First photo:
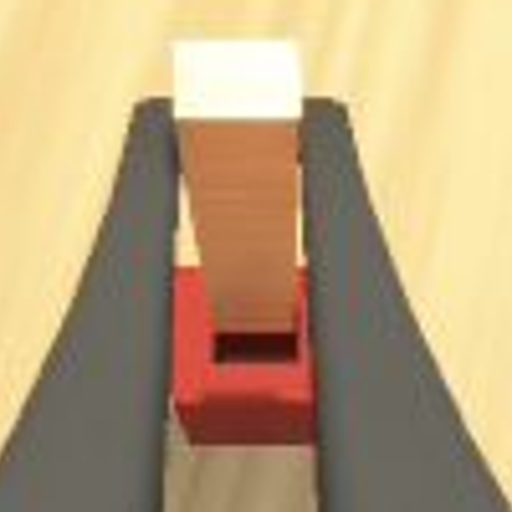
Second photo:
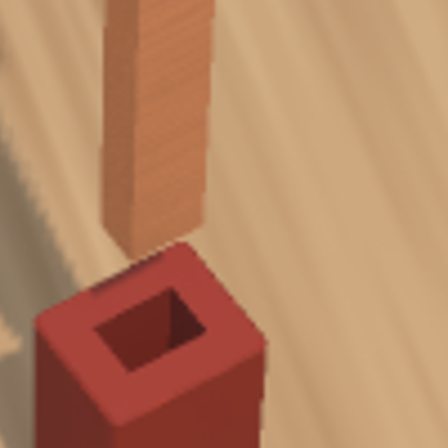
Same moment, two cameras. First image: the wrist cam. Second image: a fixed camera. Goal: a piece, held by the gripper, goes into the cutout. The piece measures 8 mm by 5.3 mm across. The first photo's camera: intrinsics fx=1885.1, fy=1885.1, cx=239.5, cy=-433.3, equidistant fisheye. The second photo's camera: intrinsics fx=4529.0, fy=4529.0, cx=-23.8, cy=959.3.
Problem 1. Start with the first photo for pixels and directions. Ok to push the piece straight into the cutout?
Yes. It's lined up and straight, so push it straight in.
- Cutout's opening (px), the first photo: (256, 333)
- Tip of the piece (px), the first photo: (253, 306)
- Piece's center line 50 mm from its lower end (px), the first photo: (241, 160)
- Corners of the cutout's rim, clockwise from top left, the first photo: (212, 305), (299, 304), (300, 362), (212, 363)
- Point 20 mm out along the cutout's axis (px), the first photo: (252, 292)
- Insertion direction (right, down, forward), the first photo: [0.03, 0.57, 0.82]
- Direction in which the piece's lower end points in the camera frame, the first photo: [0.02, 0.57, 0.82]
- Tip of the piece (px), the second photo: (151, 225)
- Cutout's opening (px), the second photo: (150, 329)
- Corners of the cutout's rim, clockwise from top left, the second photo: (92, 327), (171, 286), (208, 331), (129, 373)
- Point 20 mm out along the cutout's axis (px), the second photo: (155, 201)
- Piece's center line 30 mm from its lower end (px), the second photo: (159, 14)
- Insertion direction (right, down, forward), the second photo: [0.01, 0.47, 0.88]
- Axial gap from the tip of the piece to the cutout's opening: 15.9 mm
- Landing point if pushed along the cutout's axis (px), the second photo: (147, 326)
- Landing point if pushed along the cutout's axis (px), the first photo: (256, 338)
